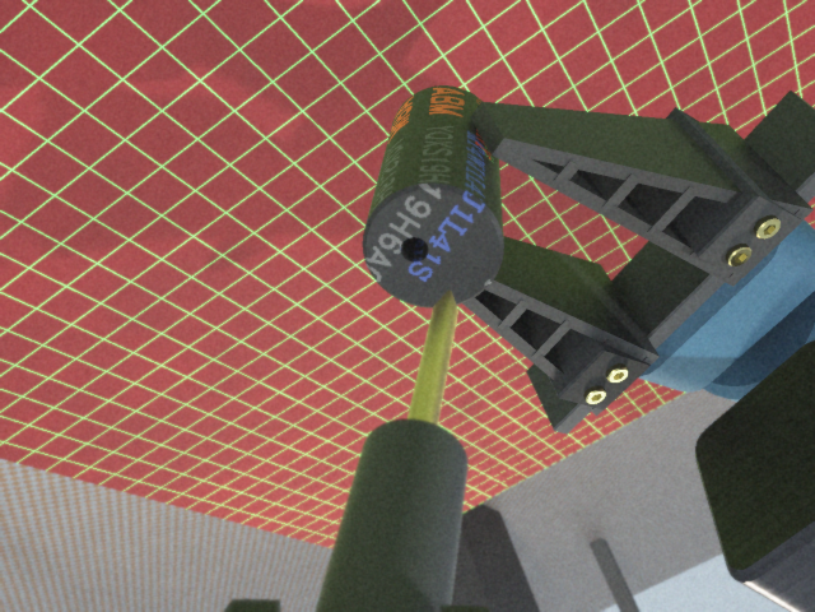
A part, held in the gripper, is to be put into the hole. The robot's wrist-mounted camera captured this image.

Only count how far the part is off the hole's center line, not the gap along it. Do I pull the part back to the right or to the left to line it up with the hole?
left
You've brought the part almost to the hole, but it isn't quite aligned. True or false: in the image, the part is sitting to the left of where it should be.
False
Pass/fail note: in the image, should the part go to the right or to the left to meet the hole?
To the left
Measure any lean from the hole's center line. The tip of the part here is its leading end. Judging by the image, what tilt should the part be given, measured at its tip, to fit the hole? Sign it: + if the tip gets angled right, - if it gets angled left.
-4°
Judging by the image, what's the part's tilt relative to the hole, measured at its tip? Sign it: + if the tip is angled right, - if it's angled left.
4°
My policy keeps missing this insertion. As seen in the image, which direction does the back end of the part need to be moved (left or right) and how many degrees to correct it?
Right, 4 degrees
